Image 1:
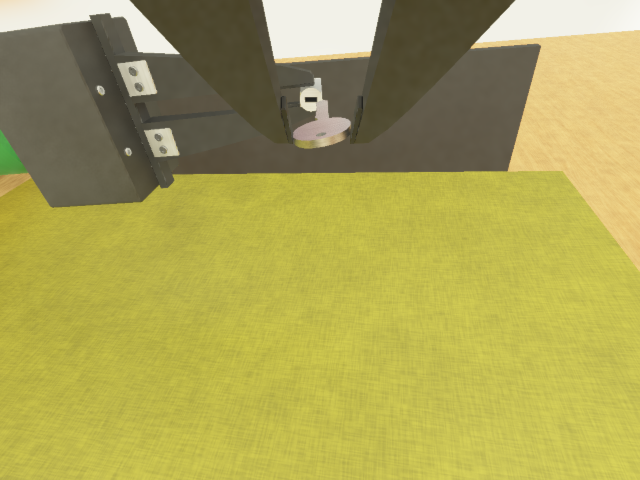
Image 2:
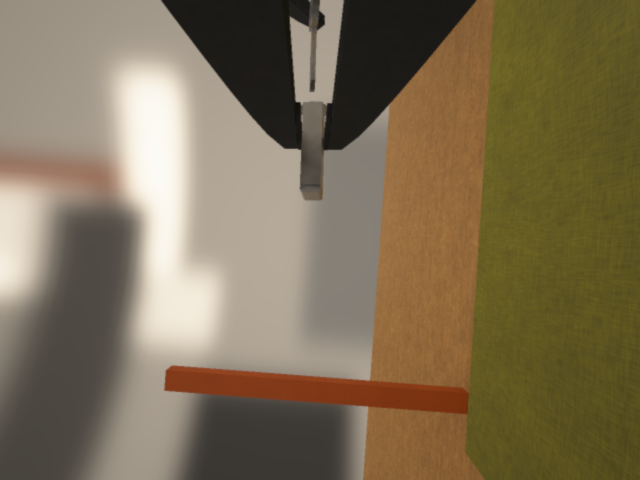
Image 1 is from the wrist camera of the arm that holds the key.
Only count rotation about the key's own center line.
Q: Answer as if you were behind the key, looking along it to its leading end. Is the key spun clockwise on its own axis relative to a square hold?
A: no
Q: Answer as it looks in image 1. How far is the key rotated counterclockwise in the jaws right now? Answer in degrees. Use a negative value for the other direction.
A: +11
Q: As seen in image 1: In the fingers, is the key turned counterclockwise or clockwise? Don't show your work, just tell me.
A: counterclockwise
